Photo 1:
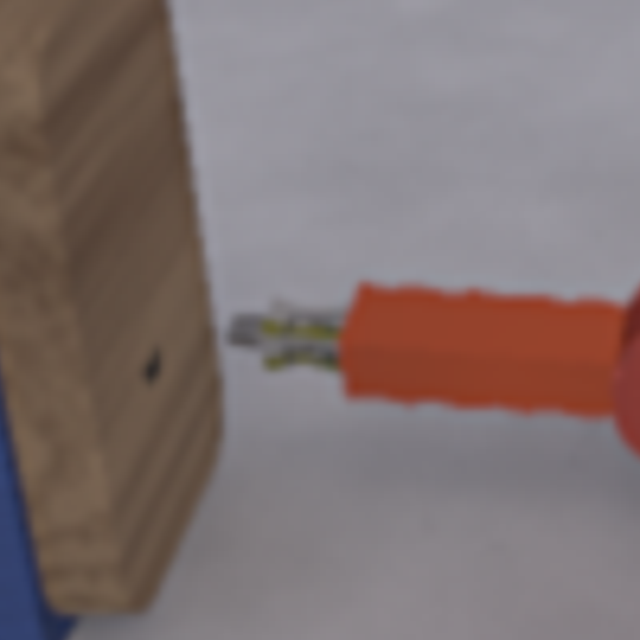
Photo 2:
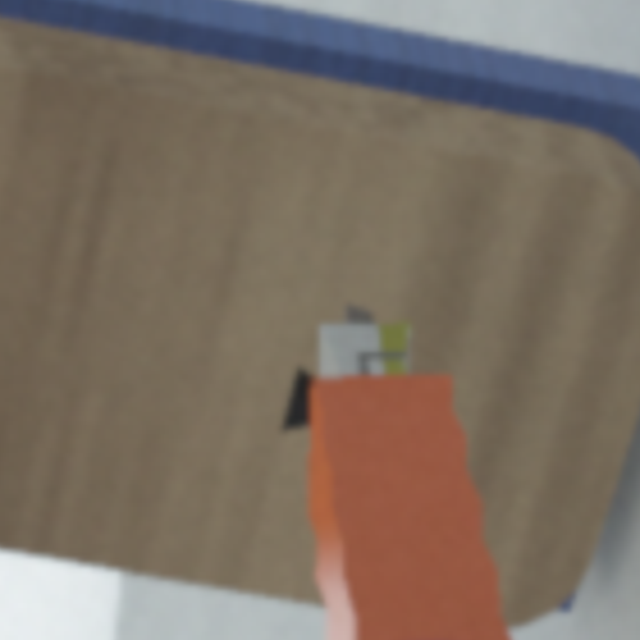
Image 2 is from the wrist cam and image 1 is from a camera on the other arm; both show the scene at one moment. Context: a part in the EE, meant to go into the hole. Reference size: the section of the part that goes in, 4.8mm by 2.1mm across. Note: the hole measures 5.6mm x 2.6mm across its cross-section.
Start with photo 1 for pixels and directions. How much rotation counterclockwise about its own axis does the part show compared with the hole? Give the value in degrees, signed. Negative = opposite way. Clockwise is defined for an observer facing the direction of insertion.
11
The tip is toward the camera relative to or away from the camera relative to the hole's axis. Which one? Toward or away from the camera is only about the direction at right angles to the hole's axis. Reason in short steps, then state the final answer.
Photo 1: tip at (230, 331), hole at (153, 369)
Photo 2: tip at (357, 328), hole at (307, 402)
Let g be the gap along the axis, d the offset away from photo 1's camera, and s the offset downward in photo 1
s ≈ -4.8 mm
In photo 1 it looks 9.2 mm out along the axis: 0.95 g + 0.32 d = 9.2
In photo 2 it looks 4.4 mm across the axis (right is positive): 0.78 d + 0.63 s = 4.4
Solving: g = 6.5 mm, d = 9.5 mm
=> away
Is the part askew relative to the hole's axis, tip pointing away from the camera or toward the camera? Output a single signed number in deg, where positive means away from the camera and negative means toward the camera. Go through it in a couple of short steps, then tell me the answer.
If it were straight, the part would be seen about 74° from end-on
It's seen about 73° from end-on
Its back end leans 74 - 73 = 1° toward the camera, so its tip points away from the camera
=> 1
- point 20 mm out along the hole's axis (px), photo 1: (316, 372)
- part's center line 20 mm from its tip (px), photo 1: (386, 342)
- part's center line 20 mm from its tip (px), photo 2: (385, 479)
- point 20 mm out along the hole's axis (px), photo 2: (321, 541)
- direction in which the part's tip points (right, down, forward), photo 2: [-0.04, -0.44, 0.90]
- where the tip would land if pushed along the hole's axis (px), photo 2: (351, 288)
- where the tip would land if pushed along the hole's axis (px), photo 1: (180, 330)
